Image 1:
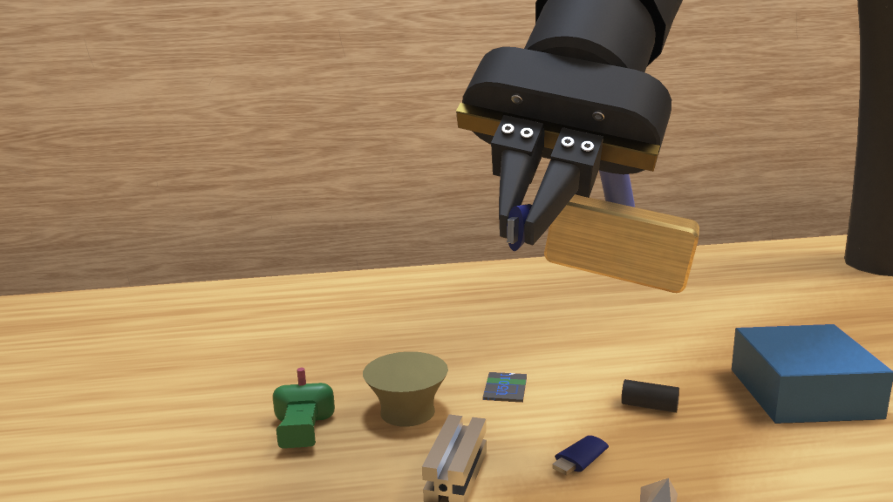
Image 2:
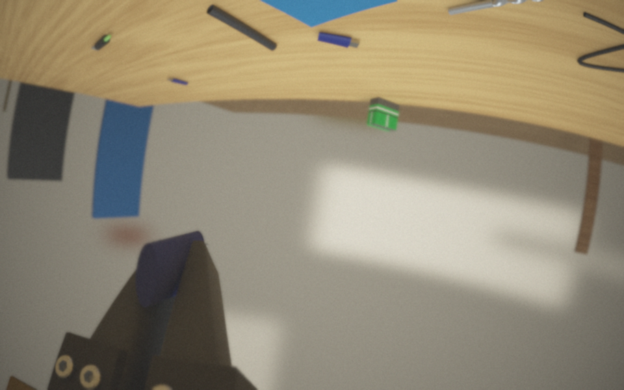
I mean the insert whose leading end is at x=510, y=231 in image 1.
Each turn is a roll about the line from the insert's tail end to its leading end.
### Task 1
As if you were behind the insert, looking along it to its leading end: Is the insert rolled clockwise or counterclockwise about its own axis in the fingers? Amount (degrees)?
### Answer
11 deg clockwise
